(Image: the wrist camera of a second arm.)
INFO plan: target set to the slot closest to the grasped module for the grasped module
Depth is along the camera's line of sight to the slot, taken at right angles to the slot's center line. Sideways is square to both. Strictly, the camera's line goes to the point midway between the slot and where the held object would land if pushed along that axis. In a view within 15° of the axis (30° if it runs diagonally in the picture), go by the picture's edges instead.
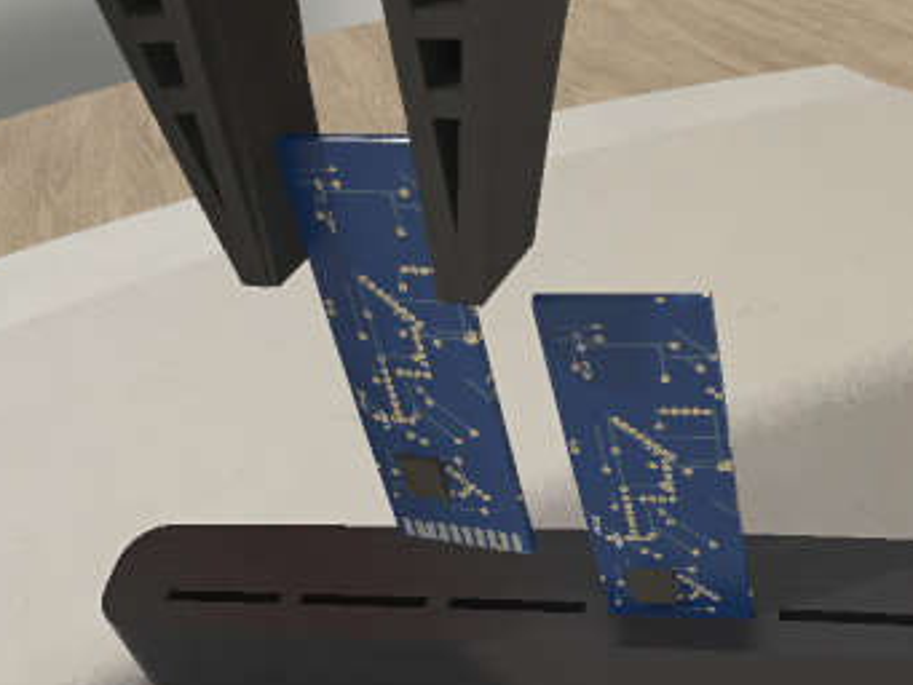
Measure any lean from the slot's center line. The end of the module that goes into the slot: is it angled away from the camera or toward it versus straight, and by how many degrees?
Toward the camera, 3°
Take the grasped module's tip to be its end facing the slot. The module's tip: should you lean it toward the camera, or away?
away
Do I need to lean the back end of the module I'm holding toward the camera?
Yes.
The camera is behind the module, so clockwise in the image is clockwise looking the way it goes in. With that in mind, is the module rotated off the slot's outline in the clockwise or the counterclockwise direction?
It's rotated off in the clockwise direction.
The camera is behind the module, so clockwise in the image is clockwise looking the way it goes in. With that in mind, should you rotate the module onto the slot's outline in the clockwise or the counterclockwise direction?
Rotate it in the counterclockwise direction.
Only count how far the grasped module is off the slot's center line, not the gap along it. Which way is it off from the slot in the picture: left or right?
Left
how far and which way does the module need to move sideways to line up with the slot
3.6 mm right
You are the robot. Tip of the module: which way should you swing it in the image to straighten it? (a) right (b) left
a
